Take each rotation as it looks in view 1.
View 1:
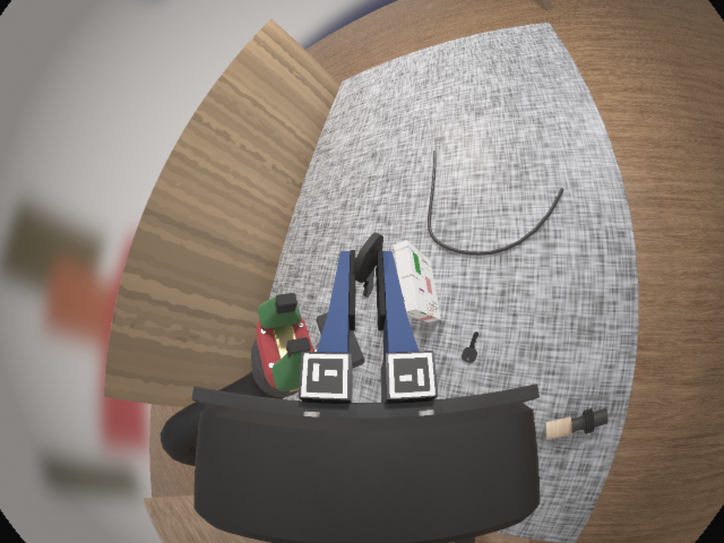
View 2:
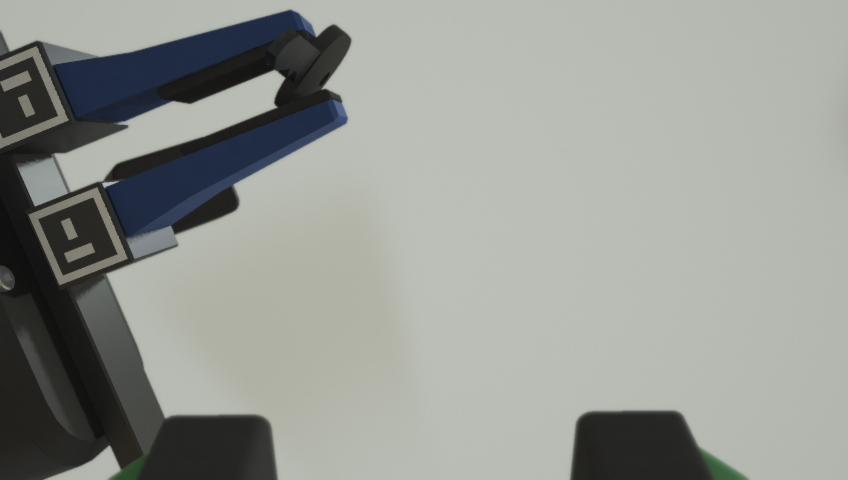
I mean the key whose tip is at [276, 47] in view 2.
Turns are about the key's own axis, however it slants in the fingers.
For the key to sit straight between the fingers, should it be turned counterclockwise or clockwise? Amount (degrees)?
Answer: counterclockwise, 31°
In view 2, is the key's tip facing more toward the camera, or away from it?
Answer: toward
